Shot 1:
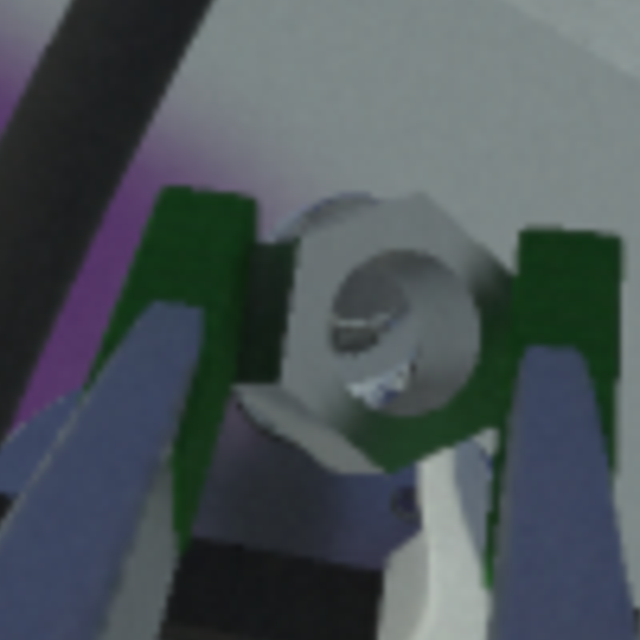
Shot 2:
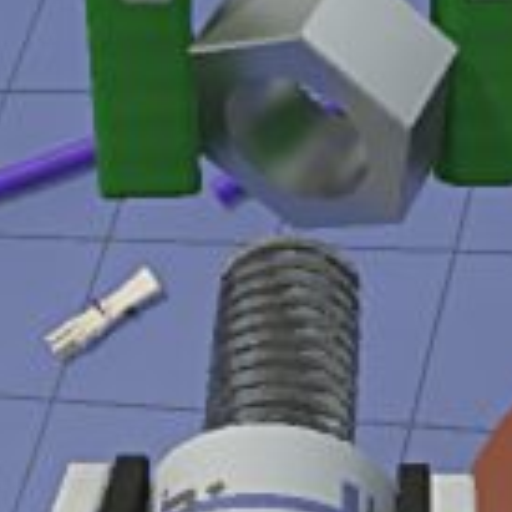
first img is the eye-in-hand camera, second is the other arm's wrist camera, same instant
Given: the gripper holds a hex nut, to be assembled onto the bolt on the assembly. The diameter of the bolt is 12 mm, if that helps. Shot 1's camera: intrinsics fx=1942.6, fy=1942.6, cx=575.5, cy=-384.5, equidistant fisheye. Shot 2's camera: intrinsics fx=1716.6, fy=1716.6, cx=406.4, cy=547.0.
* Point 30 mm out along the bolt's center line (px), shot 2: (309, 38)
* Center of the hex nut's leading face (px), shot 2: (295, 140)
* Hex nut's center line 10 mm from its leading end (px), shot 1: (404, 332)
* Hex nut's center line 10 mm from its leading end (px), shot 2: (345, 62)
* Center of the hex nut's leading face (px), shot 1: (348, 336)
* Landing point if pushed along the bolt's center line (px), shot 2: (290, 212)

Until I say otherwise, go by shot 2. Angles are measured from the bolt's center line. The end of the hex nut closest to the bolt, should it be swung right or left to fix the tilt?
It should be swung right.
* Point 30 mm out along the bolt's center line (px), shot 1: (387, 185)
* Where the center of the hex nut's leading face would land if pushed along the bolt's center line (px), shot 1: (341, 349)
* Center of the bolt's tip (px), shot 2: (291, 281)

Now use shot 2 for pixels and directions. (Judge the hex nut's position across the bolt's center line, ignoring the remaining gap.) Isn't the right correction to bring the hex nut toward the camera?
No

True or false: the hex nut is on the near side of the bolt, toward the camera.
True
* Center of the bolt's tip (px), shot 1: (355, 258)

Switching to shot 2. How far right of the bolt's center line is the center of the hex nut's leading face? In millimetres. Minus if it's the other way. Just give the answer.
-0.5

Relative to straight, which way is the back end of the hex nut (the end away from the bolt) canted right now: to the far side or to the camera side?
Camera side

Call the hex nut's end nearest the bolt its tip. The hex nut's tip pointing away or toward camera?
away

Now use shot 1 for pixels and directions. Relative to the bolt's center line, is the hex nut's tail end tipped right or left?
Right

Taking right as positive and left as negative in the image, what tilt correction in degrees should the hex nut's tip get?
21°
